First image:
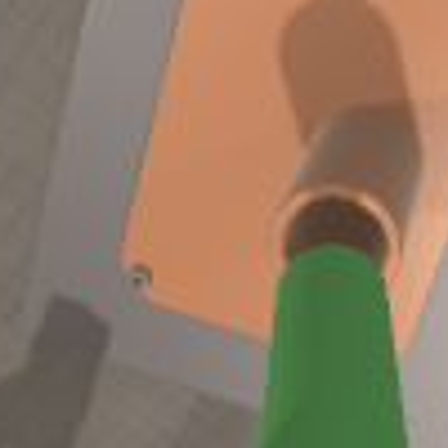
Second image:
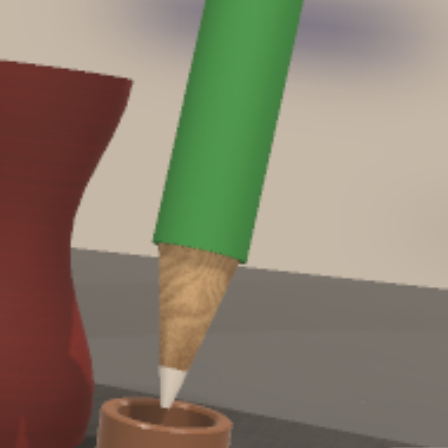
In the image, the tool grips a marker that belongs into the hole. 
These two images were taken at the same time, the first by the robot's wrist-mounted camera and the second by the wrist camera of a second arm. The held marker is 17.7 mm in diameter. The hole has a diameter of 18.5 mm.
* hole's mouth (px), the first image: (334, 247)
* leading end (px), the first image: (331, 248)
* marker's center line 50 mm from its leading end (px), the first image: (332, 343)
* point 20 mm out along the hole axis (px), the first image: (317, 295)
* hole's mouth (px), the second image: (166, 413)
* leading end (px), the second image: (165, 407)
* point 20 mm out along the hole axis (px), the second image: (181, 305)
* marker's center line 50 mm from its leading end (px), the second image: (223, 140)
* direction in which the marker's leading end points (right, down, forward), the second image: [-0.21, 0.98, -0.04]
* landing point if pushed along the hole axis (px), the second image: (164, 412)
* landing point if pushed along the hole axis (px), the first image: (332, 246)

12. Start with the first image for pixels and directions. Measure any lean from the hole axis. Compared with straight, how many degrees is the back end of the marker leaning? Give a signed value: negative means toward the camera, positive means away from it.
-10°

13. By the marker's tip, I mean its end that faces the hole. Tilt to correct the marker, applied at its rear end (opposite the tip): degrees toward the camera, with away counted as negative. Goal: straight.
-10°

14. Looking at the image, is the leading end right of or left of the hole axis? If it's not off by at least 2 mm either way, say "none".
none

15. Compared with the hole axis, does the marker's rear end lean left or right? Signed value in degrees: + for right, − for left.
+6

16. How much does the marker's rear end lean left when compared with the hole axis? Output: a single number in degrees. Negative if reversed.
-6
